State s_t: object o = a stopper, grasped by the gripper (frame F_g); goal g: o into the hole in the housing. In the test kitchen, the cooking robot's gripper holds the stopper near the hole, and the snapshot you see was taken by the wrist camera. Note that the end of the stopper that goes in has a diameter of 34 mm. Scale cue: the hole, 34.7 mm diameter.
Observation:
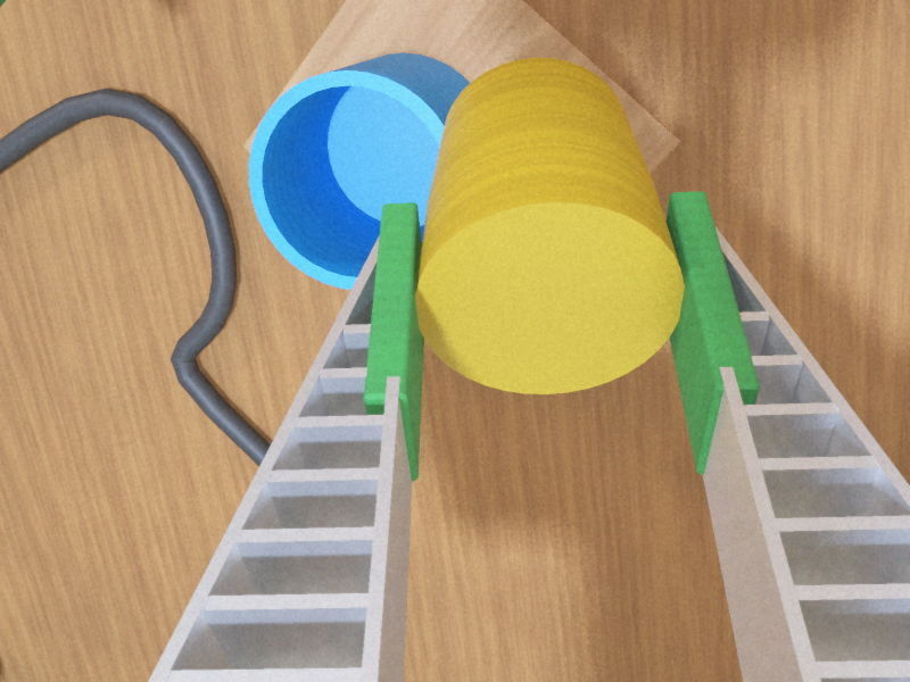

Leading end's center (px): [534, 140]
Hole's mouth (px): [353, 185]
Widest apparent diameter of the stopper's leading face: 184 px
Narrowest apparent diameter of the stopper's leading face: 152 px
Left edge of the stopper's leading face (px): [443, 145]
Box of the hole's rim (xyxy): [262, 86, 448, 277]
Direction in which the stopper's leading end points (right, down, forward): [0.01, -0.72, 0.69]
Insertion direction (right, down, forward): [0.19, -0.35, 0.92]
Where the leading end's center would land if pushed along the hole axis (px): [538, 133]
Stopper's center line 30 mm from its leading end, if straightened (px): [510, 175]
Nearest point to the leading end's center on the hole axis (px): [342, 193]

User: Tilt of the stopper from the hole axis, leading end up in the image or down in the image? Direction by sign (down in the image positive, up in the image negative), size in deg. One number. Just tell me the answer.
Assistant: -26

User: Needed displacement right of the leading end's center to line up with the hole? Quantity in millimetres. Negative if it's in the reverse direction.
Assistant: -33.0

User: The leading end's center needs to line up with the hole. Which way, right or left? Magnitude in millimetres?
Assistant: Left, 33.0 mm

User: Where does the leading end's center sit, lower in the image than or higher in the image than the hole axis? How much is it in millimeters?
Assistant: Higher, 10.1 mm

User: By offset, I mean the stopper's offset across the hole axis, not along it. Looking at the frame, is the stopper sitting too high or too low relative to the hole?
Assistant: Too high

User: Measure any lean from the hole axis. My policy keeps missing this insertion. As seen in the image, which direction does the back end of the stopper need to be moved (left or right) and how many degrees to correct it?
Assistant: Left, 9 degrees

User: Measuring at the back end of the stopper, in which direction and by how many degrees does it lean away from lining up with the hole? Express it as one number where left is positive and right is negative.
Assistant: -9°
